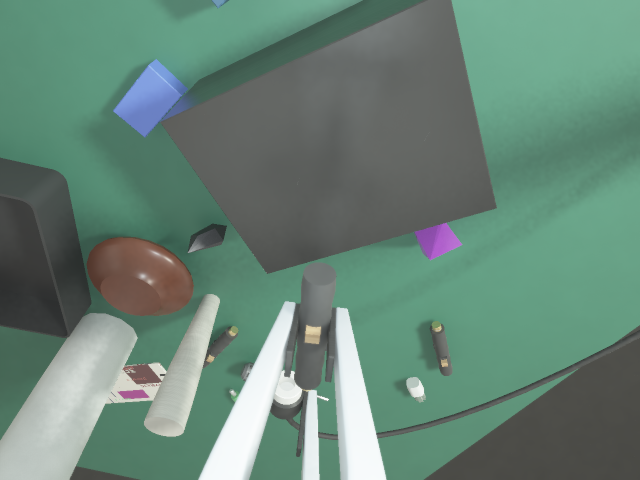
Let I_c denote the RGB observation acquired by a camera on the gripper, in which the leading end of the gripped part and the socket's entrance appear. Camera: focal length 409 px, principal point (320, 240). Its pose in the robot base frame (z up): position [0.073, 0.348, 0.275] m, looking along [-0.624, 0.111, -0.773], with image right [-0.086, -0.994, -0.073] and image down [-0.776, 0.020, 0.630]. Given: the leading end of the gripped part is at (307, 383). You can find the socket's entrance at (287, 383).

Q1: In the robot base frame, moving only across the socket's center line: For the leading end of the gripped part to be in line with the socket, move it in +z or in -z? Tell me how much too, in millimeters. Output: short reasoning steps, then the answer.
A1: Move right ≈ -10.9 mm, along [-0.20, -0.98, 0.01]
Move away from the camera ≈ 14.2 mm, along [0.00, -0.01, -1.00]
z: -10.9 × 0.01 + 14.2 × -1.0 = -14.3 mm
Answer: -z, 14.3 mm

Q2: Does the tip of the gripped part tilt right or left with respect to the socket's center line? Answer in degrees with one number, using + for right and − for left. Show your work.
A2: Tip at (307, 383)
50 mm back along its center line: (314, 322)
If it were straight, that would be at (317, 323)
The difference has a component of 3.2 px left
At about 2.24 px/mm, that's 3.2 / 2.24 = 1.4 mm
Its tail end leans asin(1.4 / 50) = 2° that way, so its tip points right
Answer: +2

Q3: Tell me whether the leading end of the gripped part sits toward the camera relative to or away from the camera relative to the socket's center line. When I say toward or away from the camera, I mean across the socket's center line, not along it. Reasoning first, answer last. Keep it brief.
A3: Tip at (307, 383), socket at (287, 383)
Gap along the axis ≈ 26.1 mm
Pushed straight in, it lands at (302, 408)
Its miss has a component of 22.9 px toward the camera
Scale that way ≈ 1.62 px/mm
Offset = 22.9 / 1.62 = 14.1 mm
Answer: toward

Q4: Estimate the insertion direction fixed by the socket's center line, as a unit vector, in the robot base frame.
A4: [-0.98, 0.20, 0.00]

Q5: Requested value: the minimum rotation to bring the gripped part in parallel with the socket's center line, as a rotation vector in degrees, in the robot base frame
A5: [0, 0, -2]

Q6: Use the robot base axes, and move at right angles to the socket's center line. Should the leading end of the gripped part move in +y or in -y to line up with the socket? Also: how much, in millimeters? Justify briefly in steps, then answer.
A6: Move right ≈ -10.9 mm, along [-0.20, -0.98, 0.01]
Move away from the camera ≈ 14.2 mm, along [0.00, -0.01, -1.00]
y: -10.9 × -0.98 + 14.2 × -0.01 = 10.5 mm
Answer: +y, 10.5 mm
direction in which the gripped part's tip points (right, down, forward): [-0.08, 0.77, 0.64]
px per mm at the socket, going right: 1.7
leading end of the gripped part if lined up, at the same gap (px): (290, 357)
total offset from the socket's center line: 17.8 mm
